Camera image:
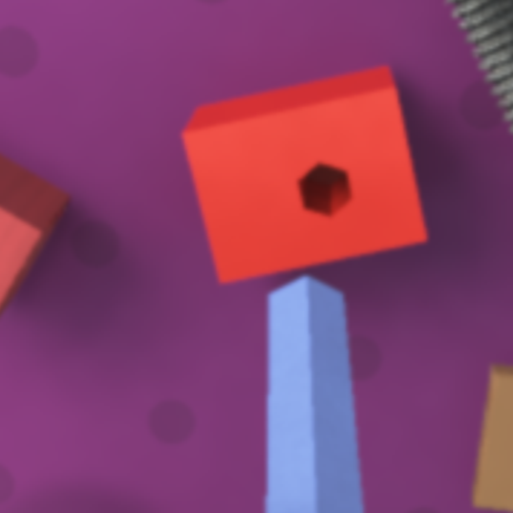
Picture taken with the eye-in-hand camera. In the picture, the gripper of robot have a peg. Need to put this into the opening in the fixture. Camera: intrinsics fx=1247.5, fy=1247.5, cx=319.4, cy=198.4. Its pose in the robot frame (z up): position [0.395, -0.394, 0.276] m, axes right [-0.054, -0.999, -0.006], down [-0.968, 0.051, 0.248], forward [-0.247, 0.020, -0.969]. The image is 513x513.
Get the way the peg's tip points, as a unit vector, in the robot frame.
[0.19, 0.03, -0.98]

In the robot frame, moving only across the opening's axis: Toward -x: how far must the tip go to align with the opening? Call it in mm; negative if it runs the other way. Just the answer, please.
7

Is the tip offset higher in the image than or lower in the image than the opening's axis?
higher

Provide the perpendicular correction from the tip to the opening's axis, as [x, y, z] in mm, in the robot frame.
[-7.4, -1.4, 0.0]

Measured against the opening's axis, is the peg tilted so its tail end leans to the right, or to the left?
right

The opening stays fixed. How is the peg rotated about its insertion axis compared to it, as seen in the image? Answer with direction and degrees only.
clockwise 13 degrees

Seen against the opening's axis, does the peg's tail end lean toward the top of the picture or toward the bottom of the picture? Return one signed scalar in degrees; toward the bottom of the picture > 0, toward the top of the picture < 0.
11

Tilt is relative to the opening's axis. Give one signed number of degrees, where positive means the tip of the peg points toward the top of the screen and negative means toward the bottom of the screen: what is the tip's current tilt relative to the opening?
11

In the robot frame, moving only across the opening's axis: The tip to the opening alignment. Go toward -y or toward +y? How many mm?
-y, 1 mm
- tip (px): (306, 312)
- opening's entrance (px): (325, 189)
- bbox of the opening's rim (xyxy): [297, 162, 352, 216]
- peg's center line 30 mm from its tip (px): (313, 499)
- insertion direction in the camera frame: [0.01, -0.25, 0.97]
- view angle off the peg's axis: 30°
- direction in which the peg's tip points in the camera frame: [-0.03, -0.43, 0.90]
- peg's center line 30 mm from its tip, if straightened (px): (300, 438)
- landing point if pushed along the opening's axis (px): (314, 147)
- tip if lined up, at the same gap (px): (323, 378)
